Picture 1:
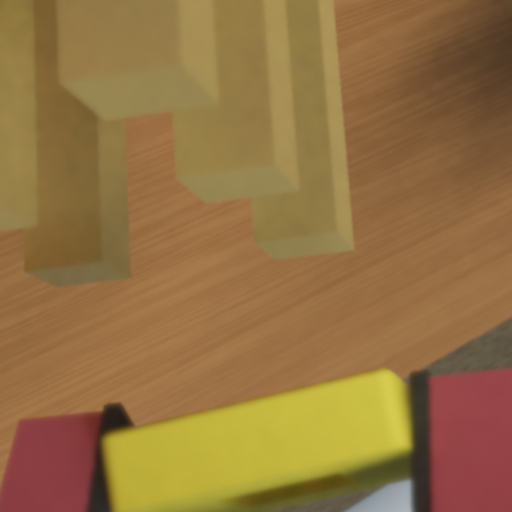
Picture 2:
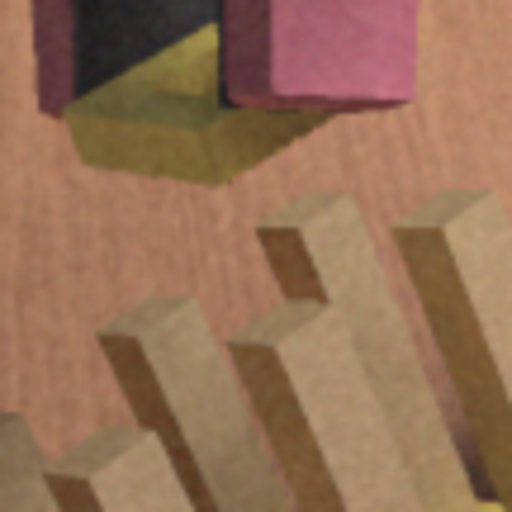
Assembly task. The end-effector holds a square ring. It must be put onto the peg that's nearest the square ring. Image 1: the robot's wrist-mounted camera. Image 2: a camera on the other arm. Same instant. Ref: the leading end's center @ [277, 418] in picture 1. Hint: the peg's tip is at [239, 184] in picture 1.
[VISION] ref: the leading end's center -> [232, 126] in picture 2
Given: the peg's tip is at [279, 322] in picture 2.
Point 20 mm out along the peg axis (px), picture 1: [255, 453]
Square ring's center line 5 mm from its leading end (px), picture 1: [291, 489]
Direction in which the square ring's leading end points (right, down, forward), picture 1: [-0.19, -0.93, 0.31]
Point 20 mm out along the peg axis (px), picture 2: [189, 116]
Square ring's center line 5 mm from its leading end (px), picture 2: [214, 71]
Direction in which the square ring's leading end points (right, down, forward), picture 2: [0.26, 0.82, 0.51]
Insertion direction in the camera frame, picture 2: [0.36, 0.83, 0.42]
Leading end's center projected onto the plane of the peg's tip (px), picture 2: [311, 312]
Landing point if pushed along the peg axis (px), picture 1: [261, 173]

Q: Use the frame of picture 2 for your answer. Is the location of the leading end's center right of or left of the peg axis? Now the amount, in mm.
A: Right, 3 mm

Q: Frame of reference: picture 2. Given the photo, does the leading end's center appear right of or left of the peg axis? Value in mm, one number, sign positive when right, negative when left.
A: +3

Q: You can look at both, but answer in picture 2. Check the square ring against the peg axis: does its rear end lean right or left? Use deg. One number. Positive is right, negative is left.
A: +5

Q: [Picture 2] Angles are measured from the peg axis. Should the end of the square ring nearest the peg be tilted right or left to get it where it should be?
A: right

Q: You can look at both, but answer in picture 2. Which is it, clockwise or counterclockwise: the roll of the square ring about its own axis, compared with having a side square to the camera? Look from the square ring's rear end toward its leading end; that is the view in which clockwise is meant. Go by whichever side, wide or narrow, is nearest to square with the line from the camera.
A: Counterclockwise

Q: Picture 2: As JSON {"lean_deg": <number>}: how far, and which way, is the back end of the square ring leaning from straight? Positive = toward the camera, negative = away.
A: {"lean_deg": 6}

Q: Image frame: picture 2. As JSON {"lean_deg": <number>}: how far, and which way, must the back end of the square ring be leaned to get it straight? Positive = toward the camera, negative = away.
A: {"lean_deg": -6}
